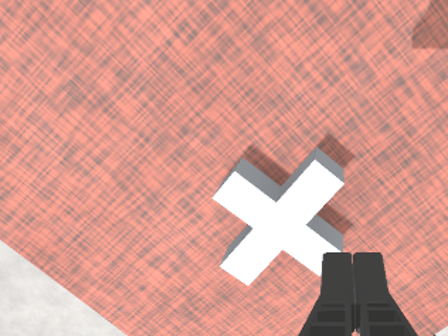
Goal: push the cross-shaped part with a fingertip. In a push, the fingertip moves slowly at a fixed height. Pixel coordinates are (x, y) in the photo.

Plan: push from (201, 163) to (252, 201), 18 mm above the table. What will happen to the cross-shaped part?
It slides along with almost no turn.
